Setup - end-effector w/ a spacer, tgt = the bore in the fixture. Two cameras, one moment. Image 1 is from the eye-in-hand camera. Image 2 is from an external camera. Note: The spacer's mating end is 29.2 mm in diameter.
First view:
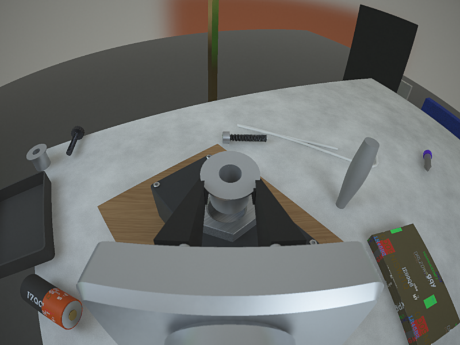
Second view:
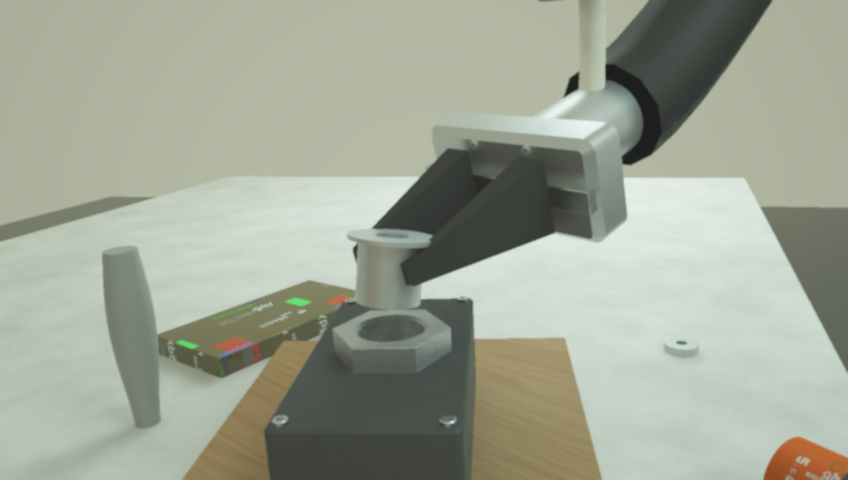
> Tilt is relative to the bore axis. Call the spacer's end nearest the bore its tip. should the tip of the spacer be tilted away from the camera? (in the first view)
no
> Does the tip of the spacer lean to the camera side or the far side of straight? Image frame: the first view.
It leans to the far side, by 9°.
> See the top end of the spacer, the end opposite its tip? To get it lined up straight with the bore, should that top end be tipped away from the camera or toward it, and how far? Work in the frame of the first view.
Away from the camera, 9 degrees.
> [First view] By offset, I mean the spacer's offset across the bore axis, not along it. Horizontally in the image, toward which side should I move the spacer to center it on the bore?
The left.
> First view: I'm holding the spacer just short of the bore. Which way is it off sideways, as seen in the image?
Right.
